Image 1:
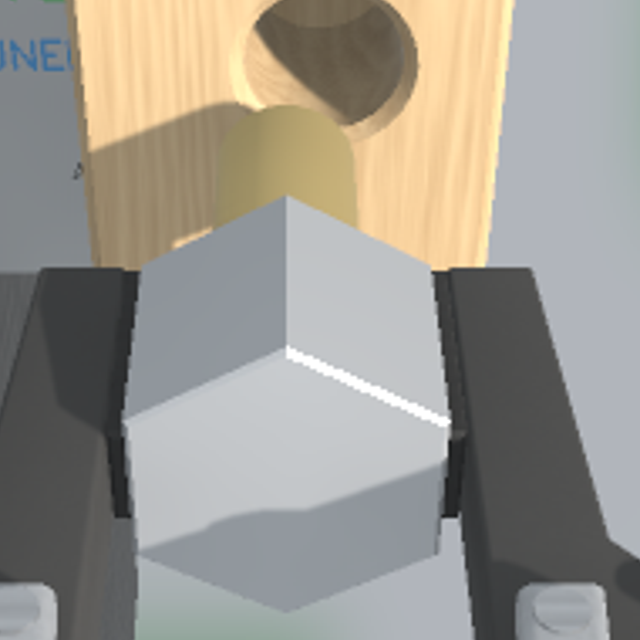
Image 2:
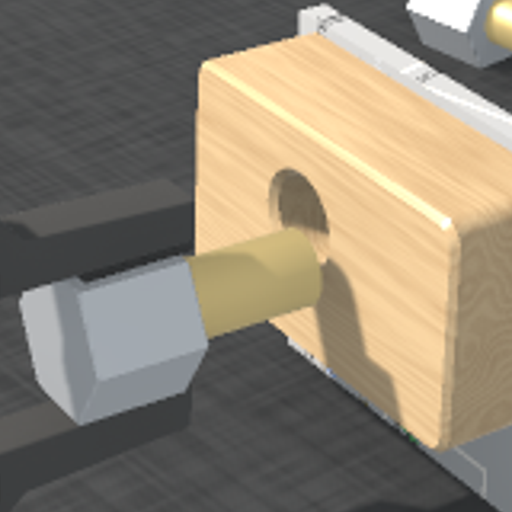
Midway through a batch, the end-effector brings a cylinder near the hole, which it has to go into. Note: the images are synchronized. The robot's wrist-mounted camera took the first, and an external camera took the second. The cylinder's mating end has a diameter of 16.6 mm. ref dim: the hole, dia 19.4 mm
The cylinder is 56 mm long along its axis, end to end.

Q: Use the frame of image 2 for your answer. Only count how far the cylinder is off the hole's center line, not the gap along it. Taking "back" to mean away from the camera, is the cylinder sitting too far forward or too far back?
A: too far forward
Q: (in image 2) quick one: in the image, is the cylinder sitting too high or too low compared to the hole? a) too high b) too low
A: b
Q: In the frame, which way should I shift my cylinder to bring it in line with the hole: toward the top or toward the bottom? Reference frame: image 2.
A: top
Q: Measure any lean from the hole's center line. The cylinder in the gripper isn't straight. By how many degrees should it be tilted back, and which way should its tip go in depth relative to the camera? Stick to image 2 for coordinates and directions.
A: 1.7°, tip away from the camera
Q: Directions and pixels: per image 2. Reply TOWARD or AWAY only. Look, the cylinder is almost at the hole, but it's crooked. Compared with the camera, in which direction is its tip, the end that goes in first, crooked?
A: TOWARD
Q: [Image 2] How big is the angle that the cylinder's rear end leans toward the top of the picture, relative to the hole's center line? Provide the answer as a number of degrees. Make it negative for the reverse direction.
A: 1.2
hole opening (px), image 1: (323, 68)
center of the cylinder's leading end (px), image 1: (286, 165)
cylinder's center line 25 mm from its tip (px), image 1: (286, 290)
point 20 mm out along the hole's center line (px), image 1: (327, 162)
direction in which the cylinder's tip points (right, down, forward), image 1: [0.00, -0.63, 0.78]
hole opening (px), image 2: (298, 220)
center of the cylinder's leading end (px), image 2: (299, 267)
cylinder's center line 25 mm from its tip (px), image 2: (195, 298)
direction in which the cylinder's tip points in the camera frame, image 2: [0.83, -0.14, 0.53]
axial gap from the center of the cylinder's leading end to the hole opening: 6 mm
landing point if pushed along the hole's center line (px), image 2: (324, 259)
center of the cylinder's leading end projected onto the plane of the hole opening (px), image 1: (286, 137)
